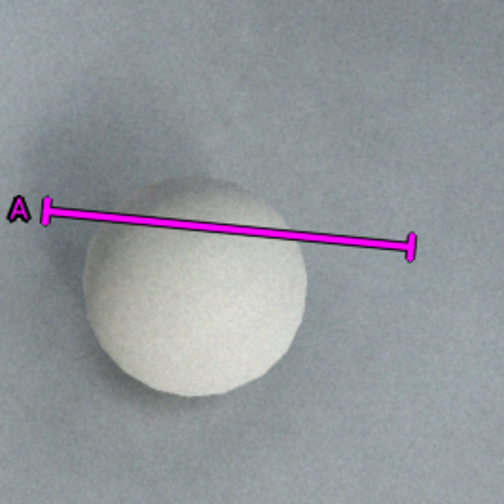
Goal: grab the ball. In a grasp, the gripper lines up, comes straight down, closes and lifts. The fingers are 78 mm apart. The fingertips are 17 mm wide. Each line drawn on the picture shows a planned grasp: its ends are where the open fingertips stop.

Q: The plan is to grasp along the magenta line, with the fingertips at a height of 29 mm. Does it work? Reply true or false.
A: true
